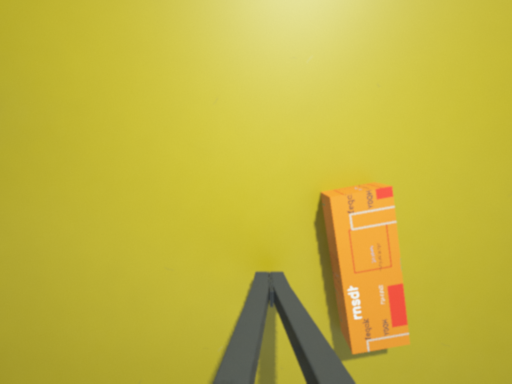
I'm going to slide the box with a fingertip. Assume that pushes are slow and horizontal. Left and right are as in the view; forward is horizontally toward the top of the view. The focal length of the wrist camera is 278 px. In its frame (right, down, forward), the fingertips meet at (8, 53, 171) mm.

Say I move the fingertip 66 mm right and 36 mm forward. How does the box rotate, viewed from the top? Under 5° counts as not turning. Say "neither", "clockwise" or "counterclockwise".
clockwise

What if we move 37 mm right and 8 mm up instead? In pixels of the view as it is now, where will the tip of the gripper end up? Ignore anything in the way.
(332, 284)

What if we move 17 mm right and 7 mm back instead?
(296, 289)
